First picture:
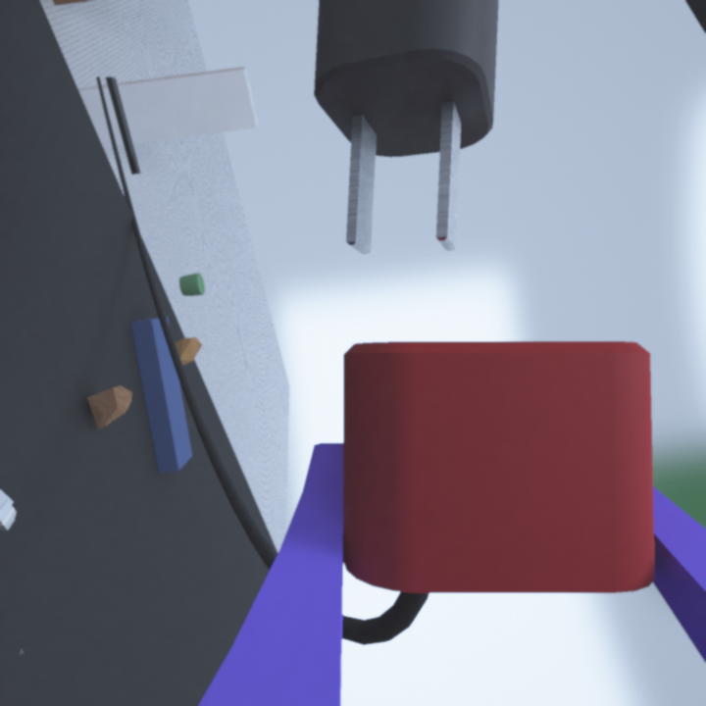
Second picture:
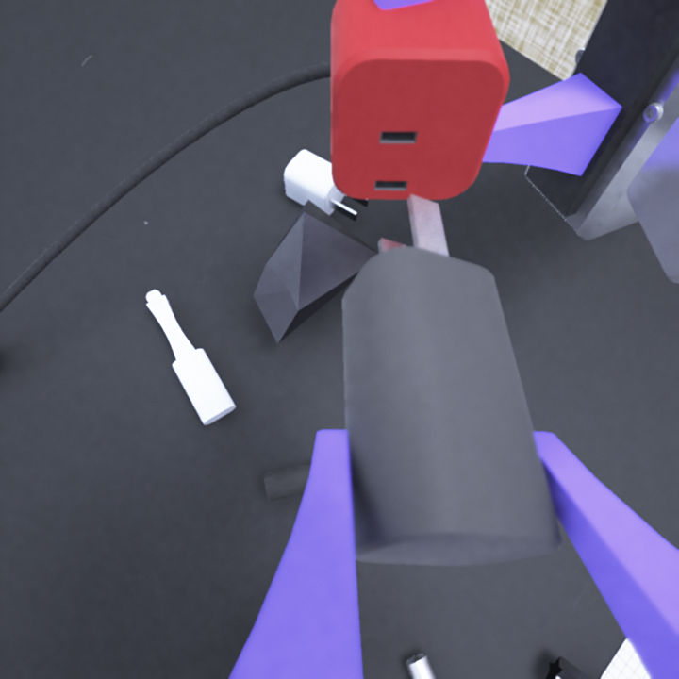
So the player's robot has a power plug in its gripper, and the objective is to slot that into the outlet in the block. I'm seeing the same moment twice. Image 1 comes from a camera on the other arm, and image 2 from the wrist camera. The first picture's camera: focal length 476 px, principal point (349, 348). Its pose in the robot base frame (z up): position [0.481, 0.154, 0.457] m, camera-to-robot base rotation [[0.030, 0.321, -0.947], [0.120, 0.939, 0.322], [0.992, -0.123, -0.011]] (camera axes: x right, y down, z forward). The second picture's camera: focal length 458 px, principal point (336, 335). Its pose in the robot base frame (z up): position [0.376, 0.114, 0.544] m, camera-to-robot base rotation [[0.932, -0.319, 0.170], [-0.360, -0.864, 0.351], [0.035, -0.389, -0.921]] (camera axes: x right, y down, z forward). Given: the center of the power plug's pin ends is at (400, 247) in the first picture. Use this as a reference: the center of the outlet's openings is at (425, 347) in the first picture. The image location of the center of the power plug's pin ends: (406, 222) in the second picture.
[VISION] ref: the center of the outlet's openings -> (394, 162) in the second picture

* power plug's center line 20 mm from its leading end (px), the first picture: (407, 108)
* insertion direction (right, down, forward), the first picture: [0.00, 1.00, -0.03]
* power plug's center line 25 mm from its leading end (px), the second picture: (420, 320)
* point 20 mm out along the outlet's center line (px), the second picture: (401, 231)
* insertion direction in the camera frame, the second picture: [-0.01, -0.87, 0.50]
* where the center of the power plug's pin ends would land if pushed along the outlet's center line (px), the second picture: (401, 176)
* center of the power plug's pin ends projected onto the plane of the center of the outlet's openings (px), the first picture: (401, 346)
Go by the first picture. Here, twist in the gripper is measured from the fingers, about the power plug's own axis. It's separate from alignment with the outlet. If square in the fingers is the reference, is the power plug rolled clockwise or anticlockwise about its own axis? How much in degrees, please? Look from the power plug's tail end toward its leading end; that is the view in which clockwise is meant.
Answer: 22° clockwise
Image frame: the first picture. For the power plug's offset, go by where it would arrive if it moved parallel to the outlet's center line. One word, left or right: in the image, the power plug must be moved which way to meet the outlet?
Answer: right
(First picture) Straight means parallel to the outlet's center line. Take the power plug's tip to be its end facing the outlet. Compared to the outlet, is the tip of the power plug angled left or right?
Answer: Left.
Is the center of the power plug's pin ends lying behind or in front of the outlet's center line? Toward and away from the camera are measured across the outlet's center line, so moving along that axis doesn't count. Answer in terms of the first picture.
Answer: in front
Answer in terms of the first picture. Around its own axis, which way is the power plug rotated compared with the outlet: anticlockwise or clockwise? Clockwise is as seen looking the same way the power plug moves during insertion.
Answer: clockwise
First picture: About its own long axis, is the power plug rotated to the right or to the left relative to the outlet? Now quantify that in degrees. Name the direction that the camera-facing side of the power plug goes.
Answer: 22° left
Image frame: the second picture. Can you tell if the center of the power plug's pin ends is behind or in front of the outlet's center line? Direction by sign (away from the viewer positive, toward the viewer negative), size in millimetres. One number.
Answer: +4.1
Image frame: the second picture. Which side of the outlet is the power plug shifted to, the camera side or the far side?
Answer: The far side, 4.1 mm.
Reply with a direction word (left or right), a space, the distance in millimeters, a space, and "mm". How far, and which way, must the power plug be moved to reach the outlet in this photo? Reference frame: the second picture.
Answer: left 1.1 mm
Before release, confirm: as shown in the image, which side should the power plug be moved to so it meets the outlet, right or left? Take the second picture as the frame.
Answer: Left
